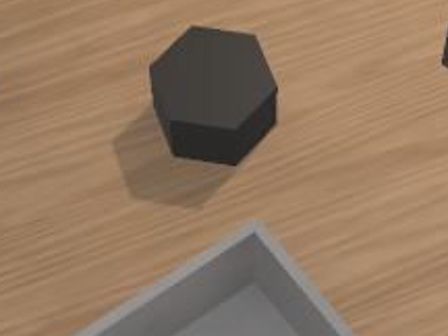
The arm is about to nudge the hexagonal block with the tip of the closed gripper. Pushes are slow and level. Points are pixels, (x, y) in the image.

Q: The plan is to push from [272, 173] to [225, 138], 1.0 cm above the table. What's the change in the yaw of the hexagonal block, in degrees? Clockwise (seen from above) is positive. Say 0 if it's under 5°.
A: 9

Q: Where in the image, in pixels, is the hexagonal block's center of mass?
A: [213, 96]

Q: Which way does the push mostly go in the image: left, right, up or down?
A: left
